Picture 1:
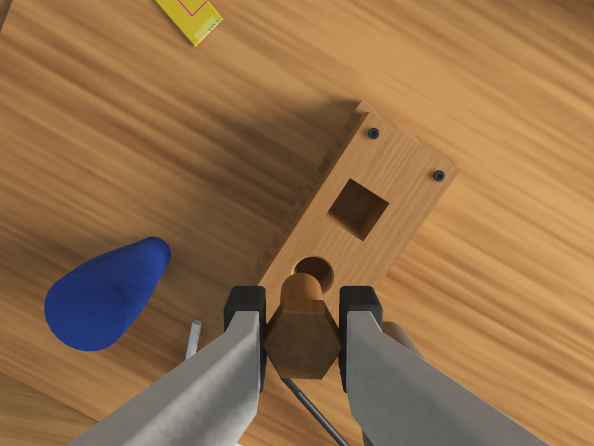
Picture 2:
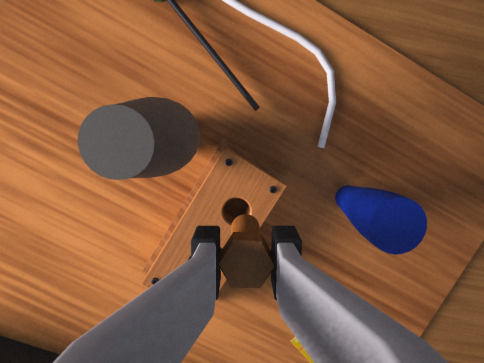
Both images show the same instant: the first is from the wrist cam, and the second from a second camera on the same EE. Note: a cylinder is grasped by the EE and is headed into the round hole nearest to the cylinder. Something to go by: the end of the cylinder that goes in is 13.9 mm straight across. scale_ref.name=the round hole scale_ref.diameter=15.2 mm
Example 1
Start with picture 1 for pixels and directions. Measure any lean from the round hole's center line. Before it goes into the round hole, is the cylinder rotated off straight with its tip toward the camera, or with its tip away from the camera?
It's rotated with its tip away from the camera.
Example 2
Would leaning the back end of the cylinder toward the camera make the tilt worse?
Yes
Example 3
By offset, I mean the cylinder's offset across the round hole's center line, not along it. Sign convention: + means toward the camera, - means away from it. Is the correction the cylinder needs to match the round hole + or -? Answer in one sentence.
The correction is -.
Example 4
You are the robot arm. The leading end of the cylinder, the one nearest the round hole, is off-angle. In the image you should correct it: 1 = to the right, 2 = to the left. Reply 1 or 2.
1
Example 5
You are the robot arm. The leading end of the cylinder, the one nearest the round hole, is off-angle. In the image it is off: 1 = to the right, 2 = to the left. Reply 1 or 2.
2
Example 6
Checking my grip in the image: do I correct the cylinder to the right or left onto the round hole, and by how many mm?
Right, 3.6 mm
